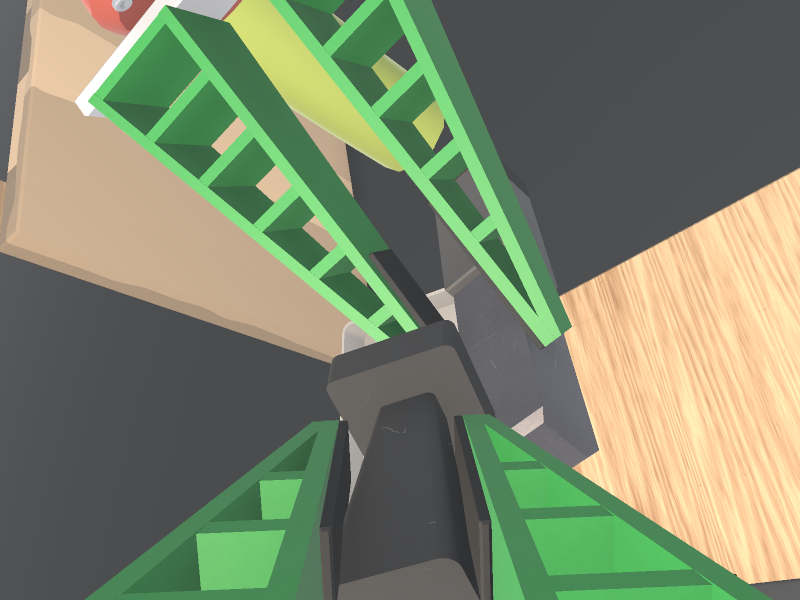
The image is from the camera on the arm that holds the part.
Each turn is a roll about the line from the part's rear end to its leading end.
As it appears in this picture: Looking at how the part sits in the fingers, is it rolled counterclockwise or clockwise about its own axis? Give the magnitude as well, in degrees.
21° counterclockwise

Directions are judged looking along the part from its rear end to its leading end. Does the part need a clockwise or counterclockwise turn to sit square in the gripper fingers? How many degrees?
21° clockwise
